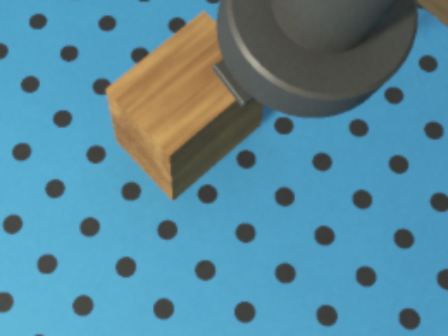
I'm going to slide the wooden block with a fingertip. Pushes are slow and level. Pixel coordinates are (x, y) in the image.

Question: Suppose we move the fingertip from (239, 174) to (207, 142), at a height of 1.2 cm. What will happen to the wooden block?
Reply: It slides along with almost no turn.
